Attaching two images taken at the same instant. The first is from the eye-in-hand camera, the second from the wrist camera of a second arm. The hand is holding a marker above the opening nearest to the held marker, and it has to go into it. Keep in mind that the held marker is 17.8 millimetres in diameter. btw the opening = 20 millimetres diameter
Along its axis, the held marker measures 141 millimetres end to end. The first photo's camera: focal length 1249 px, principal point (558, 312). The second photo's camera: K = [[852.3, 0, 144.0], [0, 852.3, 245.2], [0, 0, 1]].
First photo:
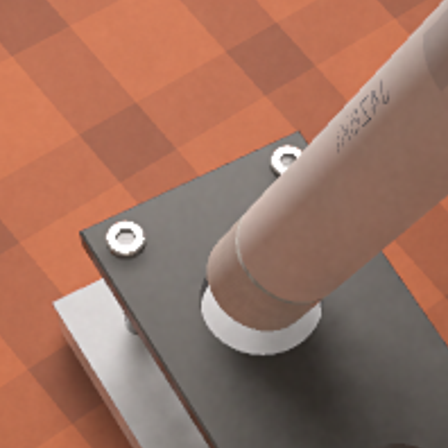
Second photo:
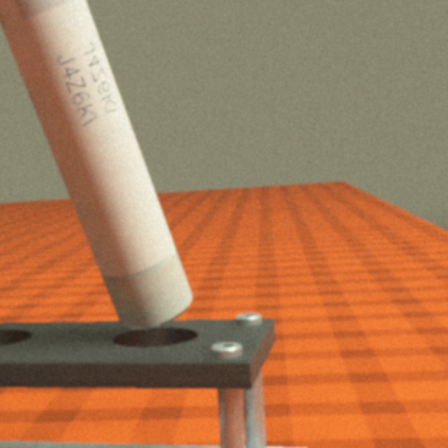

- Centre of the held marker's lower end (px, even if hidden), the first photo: (258, 281)
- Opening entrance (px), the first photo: (262, 298)
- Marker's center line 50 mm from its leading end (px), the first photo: (404, 143)
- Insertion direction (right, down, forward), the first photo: [-0.24, 0.39, 0.89]
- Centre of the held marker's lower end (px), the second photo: (157, 311)
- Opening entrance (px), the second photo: (155, 336)
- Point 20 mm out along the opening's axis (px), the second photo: (149, 250)
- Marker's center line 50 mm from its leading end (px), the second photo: (79, 107)
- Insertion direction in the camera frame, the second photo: [0.07, 0.99, 0.11]
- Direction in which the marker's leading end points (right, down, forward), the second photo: [0.33, 0.88, 0.34]
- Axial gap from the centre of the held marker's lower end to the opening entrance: 5.9 mm
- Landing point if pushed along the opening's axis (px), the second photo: (158, 336)
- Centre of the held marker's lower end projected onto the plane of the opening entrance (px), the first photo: (257, 296)
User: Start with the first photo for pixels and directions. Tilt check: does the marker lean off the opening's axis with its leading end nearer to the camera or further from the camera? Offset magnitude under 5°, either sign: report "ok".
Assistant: ok
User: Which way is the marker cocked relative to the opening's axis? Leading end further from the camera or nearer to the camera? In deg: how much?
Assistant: 0°
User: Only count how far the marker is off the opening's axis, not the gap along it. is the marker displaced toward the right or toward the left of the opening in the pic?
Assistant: toward the left
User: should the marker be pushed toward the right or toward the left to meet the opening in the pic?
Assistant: toward the right
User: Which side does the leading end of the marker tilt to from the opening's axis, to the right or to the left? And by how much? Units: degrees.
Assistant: Left, 21°
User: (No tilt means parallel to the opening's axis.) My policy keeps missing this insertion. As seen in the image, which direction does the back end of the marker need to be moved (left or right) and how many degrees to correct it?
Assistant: Left, 21 degrees
